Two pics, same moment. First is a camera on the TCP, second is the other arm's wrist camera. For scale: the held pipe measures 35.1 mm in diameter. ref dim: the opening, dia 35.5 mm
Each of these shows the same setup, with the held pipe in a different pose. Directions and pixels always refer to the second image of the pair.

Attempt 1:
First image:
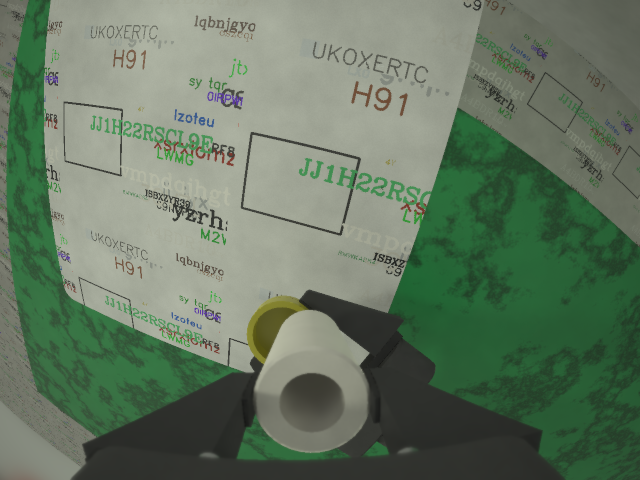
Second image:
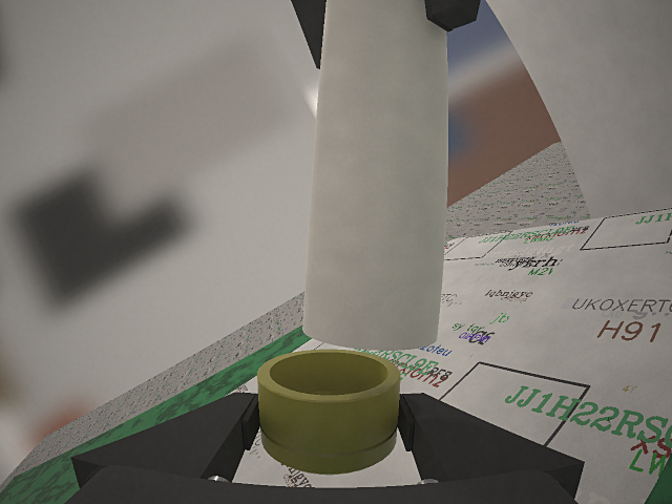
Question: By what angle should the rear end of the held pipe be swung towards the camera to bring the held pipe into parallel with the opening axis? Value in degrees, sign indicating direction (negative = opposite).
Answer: 3
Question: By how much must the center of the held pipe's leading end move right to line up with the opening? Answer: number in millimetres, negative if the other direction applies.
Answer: -11.3
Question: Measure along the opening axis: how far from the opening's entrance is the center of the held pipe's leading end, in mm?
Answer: 15.3 mm

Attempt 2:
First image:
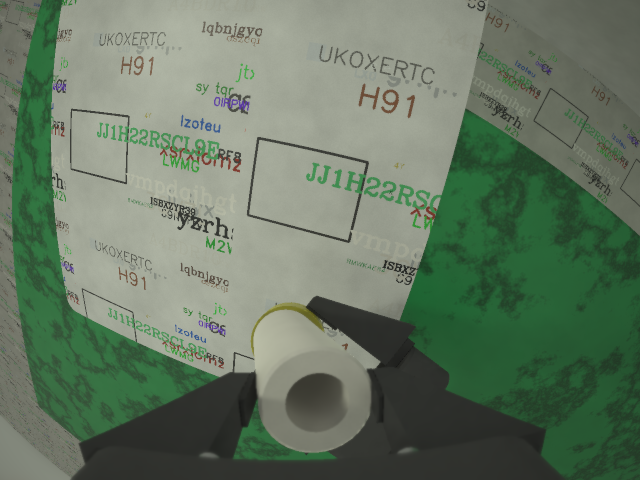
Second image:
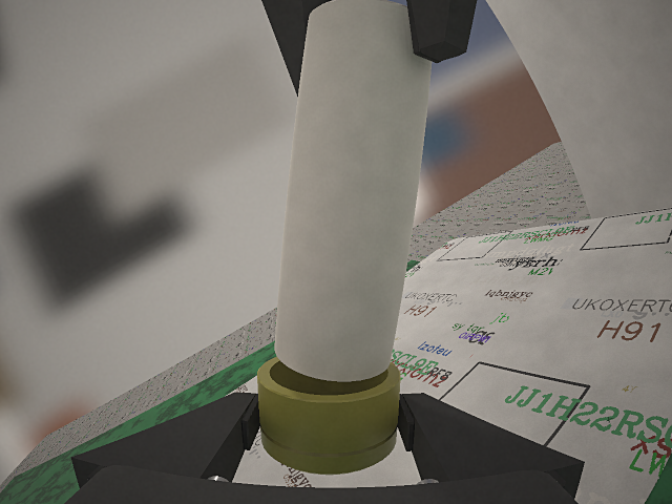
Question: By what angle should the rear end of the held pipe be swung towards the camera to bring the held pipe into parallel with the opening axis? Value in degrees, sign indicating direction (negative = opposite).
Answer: -8
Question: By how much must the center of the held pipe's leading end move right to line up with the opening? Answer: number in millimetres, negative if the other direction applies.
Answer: -1.2
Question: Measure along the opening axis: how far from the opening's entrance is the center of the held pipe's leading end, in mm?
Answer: 5.4 mm

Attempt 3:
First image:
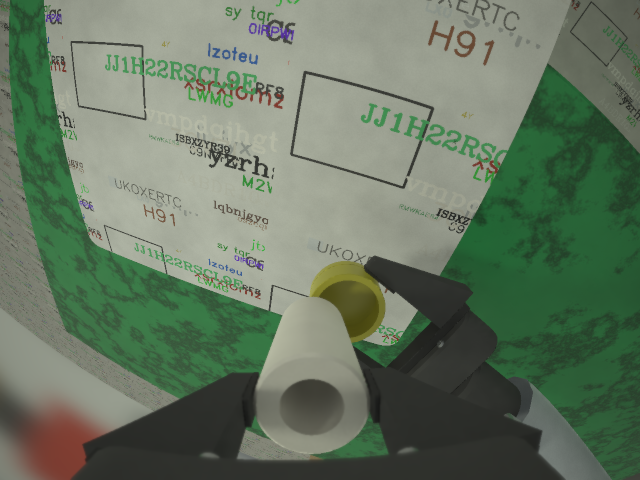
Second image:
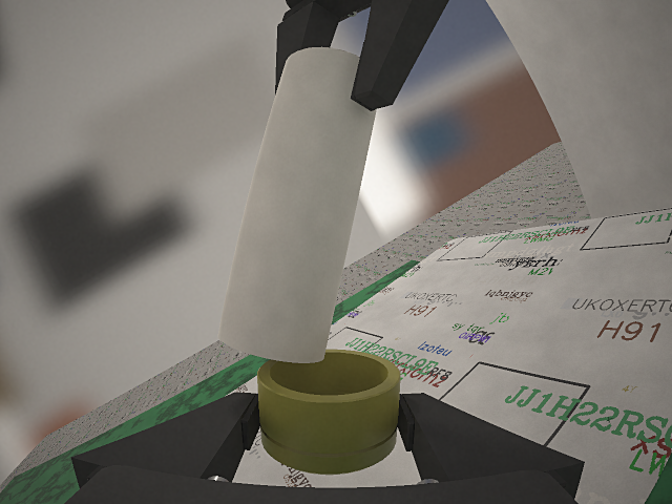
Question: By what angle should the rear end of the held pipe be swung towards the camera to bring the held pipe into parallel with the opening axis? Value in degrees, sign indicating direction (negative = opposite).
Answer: 6
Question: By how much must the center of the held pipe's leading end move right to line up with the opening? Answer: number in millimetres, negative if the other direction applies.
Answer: 17.9
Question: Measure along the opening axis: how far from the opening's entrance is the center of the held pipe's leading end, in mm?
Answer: 4.3 mm

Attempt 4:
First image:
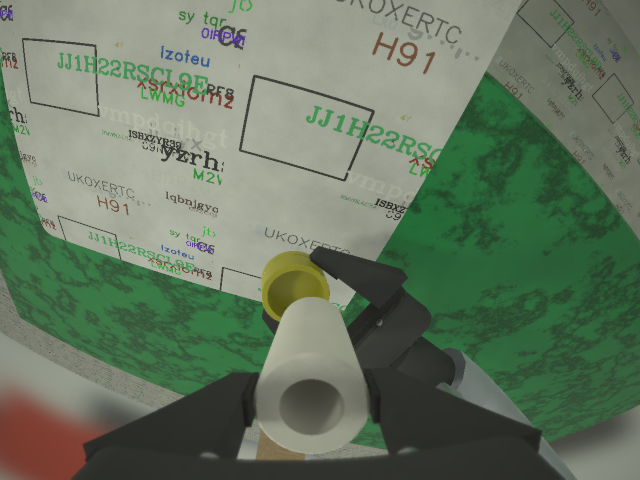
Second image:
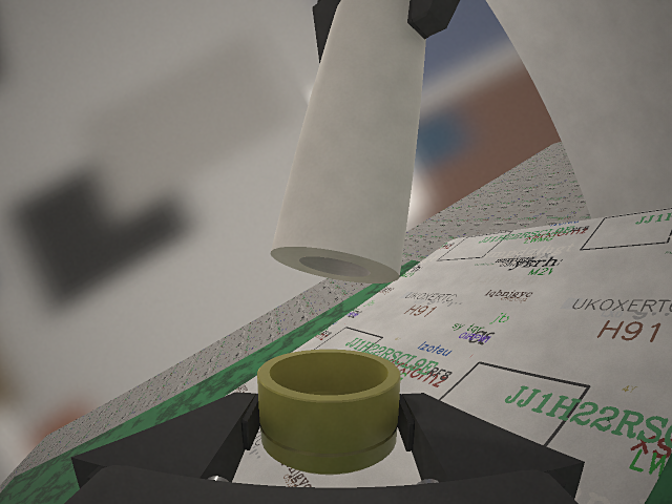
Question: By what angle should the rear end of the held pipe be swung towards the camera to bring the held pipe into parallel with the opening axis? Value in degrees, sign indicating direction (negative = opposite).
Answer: 18
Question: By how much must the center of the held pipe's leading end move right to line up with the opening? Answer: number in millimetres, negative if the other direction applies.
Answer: -1.5
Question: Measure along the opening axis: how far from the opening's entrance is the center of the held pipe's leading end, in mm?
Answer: 31.9 mm

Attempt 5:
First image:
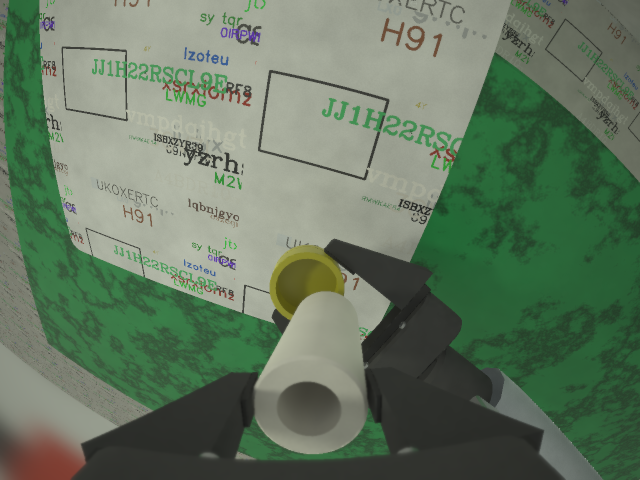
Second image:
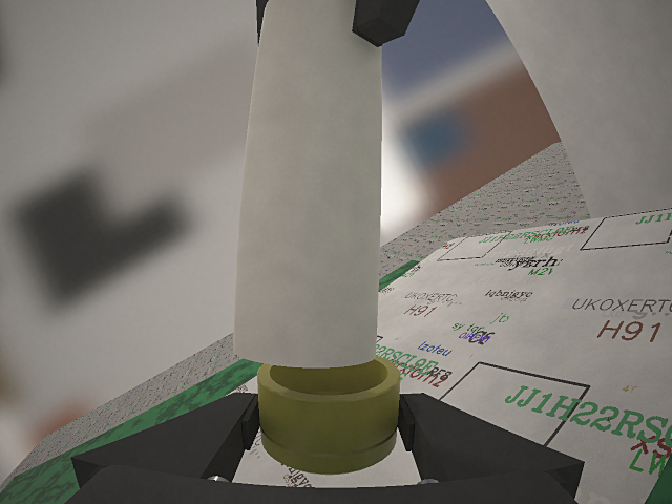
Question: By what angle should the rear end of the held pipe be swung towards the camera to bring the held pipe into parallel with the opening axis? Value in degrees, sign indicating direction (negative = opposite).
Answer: 8
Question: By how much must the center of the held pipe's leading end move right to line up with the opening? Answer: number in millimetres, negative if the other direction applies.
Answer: 6.5
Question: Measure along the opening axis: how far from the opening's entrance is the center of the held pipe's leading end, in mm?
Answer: 11.8 mm

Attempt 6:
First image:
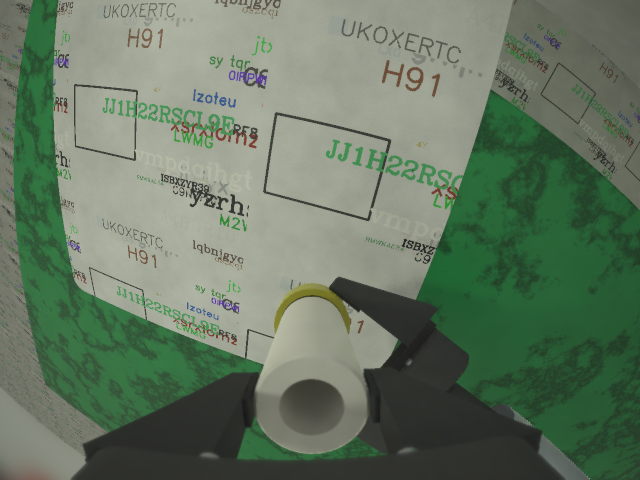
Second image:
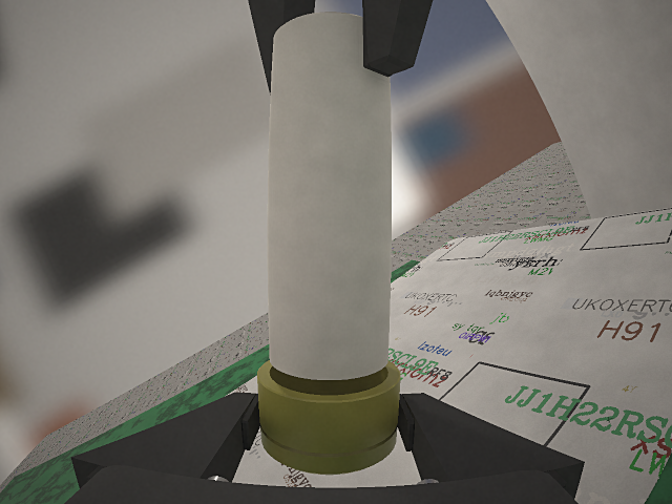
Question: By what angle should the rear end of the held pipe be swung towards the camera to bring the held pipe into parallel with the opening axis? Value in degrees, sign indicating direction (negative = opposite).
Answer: 0
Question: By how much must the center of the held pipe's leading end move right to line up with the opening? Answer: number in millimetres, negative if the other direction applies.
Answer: 0.0
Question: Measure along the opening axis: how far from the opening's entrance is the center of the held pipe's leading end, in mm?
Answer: 4.2 mm
